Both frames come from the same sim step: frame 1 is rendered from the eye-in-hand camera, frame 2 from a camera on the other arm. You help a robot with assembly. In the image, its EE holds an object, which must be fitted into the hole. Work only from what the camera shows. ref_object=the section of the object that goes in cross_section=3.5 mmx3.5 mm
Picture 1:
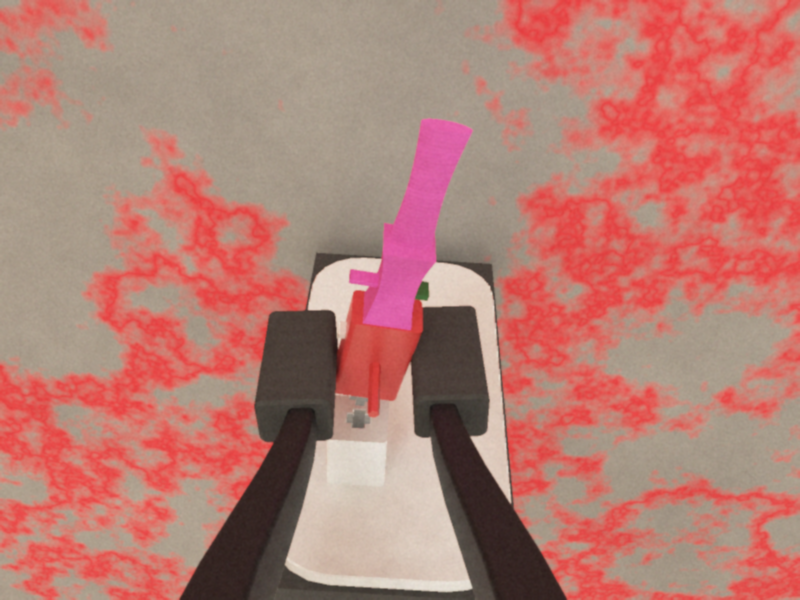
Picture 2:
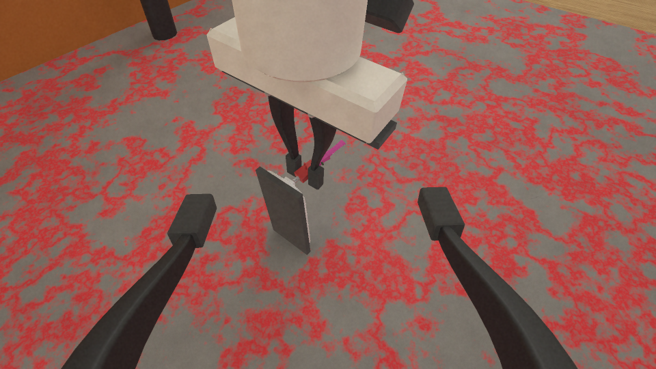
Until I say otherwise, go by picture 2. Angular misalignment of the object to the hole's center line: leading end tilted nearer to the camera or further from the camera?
Further
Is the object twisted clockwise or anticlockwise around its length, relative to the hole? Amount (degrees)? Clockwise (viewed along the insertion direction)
Anticlockwise, 3°
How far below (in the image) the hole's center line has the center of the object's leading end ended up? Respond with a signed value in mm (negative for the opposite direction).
0.7
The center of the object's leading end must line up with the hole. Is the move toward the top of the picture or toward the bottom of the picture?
Up
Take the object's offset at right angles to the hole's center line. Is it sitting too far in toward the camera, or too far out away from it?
Too far out away from it
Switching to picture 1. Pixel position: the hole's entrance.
x=358, y=418
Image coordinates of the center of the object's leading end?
x=359, y=397
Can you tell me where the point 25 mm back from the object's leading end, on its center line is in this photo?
x=390, y=301
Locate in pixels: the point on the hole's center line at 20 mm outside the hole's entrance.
x=361, y=331
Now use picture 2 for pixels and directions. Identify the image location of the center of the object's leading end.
x=294, y=181
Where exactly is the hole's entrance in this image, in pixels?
x=290, y=183
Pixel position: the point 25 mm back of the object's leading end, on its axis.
x=316, y=163
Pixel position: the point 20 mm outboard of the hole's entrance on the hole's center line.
x=306, y=168
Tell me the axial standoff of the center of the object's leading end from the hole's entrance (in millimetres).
3.7 mm
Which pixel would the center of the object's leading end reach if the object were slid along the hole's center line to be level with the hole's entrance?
x=291, y=184
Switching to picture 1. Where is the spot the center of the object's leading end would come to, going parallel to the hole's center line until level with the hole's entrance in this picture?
x=359, y=412
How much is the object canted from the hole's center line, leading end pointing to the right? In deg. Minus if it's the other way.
-9
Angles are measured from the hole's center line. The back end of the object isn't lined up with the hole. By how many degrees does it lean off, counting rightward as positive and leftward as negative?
+9°
